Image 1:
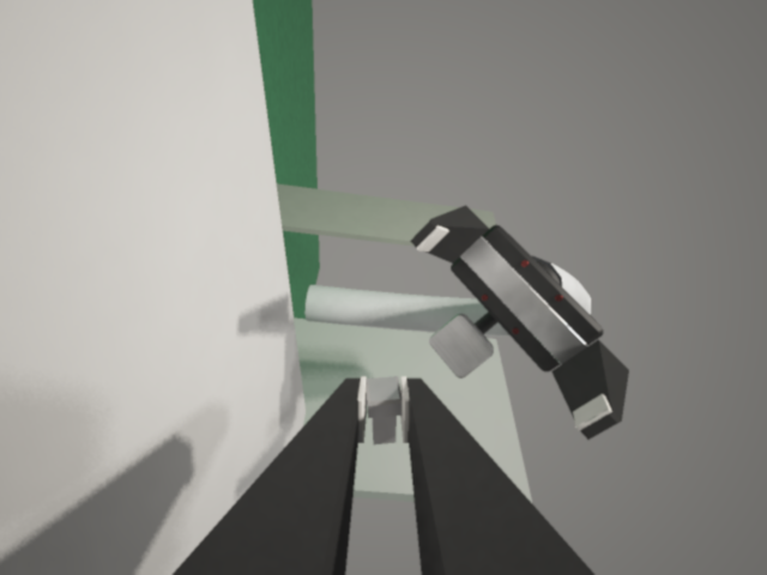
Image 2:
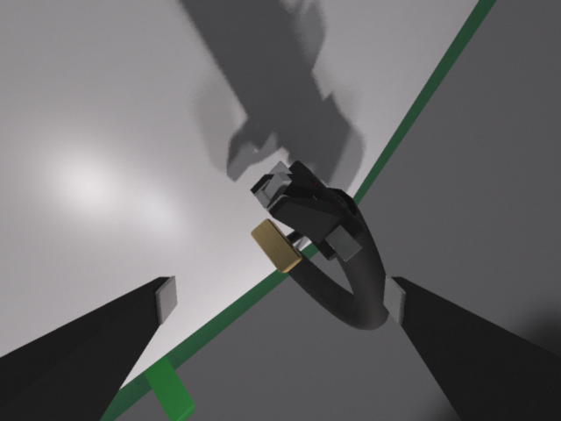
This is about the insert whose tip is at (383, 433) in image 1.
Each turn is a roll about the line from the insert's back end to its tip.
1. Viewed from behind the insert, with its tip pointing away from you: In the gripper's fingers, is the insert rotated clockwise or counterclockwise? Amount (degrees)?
6 degrees counterclockwise
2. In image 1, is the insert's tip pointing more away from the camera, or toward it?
Away
